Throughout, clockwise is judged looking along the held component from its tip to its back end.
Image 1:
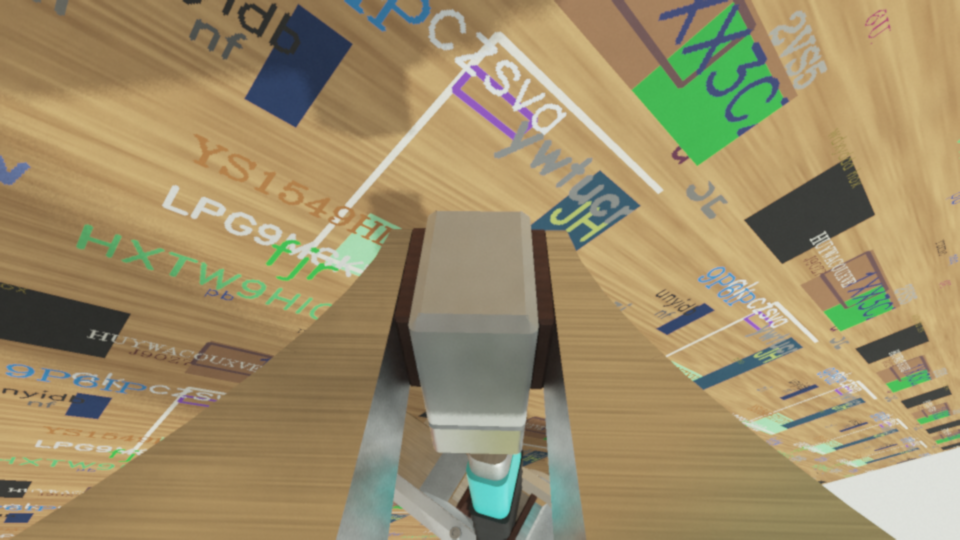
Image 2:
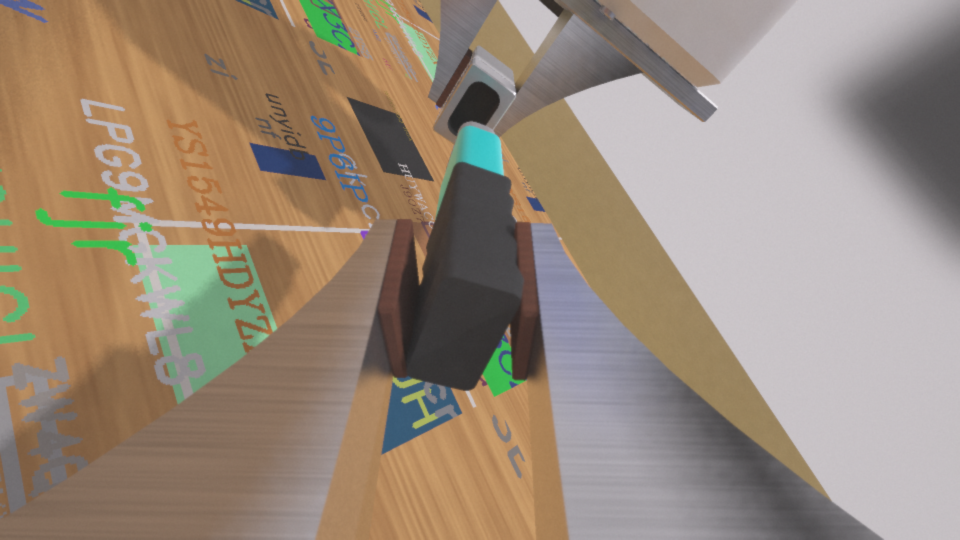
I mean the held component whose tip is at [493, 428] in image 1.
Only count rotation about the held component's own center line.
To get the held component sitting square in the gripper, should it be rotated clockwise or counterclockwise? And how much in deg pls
19° clockwise
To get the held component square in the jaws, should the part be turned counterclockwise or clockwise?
Clockwise
